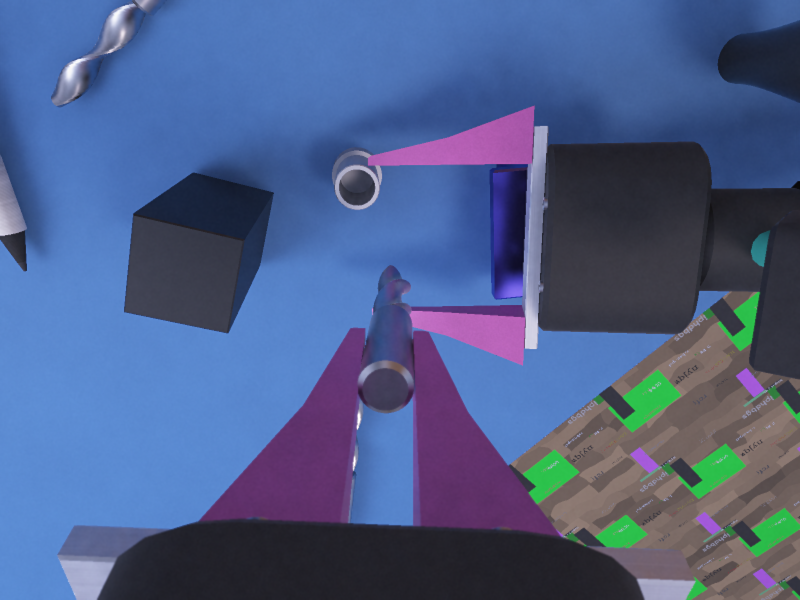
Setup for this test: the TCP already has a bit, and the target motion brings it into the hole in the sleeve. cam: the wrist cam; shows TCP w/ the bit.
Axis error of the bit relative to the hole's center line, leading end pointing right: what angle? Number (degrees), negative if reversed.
5
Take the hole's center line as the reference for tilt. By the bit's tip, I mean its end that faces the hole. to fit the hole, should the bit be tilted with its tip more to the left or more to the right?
left
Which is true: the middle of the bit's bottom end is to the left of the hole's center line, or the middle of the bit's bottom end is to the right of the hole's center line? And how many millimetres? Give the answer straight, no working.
right, 14.2 mm
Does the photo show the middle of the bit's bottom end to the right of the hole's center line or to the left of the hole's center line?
right
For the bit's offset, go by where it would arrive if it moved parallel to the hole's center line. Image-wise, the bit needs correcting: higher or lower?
Higher
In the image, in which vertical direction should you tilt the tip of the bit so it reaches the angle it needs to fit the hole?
Up
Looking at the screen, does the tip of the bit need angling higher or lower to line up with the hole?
Higher
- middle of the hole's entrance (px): (357, 187)
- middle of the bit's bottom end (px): (395, 279)
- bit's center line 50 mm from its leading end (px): (391, 315)
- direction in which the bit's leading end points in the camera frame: [0.02, -0.27, 0.96]
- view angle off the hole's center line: 12 degrees
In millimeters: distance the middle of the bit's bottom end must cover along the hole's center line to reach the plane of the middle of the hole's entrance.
Can't tell exactly when looking along the axis: about 27 to 54 mm. A side view would help.
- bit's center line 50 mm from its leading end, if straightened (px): (404, 335)
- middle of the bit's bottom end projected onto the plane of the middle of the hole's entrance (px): (389, 248)
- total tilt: 9 degrees
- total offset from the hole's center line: 31.7 mm
